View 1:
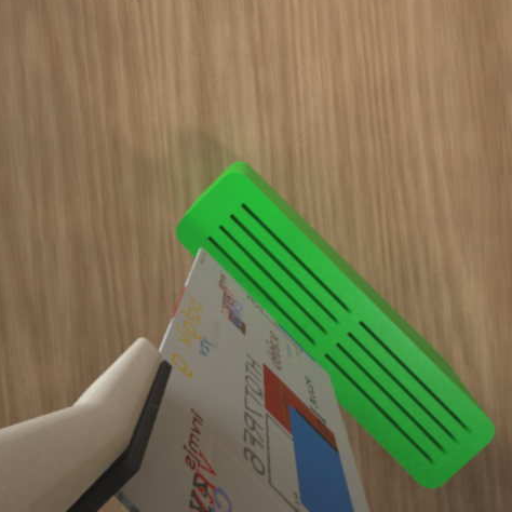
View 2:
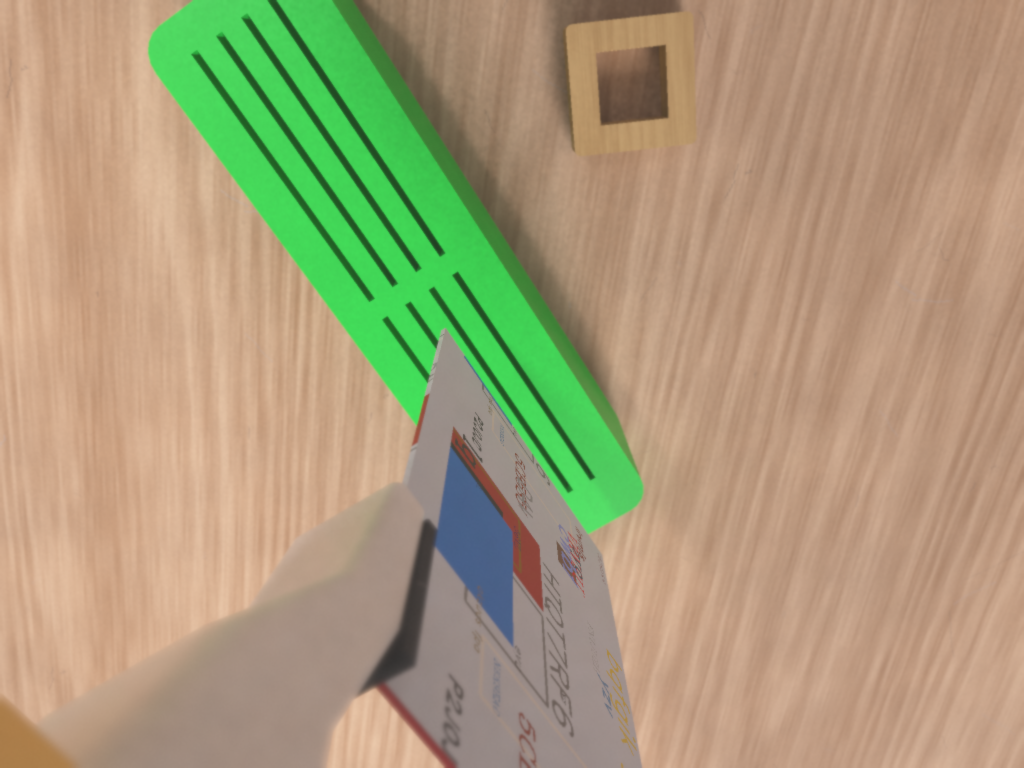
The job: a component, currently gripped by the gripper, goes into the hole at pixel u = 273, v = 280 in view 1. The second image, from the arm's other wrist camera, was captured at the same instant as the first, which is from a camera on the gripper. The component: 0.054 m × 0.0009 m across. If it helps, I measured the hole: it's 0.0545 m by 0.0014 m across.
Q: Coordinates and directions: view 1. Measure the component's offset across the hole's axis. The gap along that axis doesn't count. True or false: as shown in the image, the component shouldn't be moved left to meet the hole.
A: True

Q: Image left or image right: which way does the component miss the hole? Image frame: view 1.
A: Image left

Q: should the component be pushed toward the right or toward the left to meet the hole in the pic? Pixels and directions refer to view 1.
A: toward the right
